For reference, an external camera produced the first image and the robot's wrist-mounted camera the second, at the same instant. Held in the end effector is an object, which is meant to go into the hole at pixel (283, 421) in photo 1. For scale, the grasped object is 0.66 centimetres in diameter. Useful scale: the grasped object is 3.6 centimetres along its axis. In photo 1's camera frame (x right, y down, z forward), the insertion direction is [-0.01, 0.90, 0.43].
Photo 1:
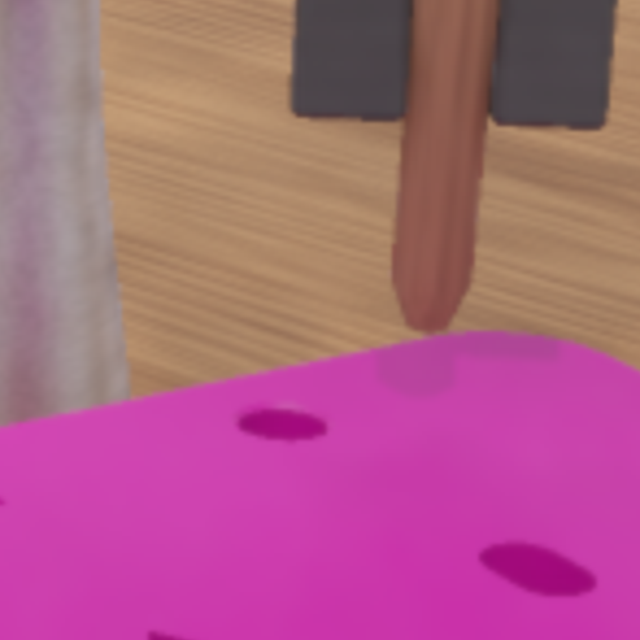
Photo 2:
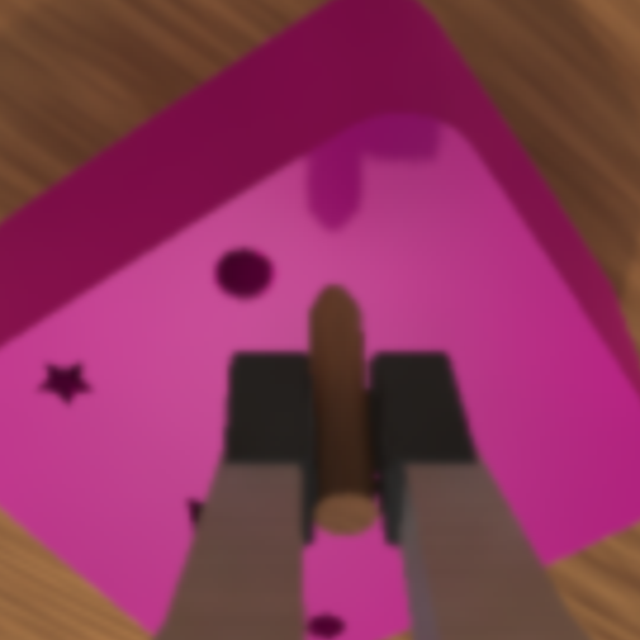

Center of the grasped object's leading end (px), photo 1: [427, 323]
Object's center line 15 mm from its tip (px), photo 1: [442, 150]
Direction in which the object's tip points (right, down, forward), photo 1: [-0.01, 0.87, 0.49]
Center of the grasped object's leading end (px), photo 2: [333, 295]
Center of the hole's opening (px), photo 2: [244, 274]
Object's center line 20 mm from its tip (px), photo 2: [340, 408]
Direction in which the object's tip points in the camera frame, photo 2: [0.00, -0.66, 0.75]
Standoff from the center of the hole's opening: 8 mm
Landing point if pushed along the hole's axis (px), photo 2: [331, 258]
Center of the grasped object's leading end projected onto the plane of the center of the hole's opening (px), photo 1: [419, 416]
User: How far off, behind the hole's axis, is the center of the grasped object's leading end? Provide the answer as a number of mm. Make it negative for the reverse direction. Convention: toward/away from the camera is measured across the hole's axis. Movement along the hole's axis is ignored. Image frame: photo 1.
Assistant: 3
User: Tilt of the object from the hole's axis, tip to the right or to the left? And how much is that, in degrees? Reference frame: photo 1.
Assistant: Left, 0.2°
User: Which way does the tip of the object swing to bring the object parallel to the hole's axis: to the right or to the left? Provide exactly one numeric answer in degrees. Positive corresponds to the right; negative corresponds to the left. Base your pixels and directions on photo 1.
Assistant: 0.2
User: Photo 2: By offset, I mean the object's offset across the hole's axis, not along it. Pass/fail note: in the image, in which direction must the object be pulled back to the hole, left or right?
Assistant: Left
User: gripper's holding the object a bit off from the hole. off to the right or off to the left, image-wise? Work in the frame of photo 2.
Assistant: to the right
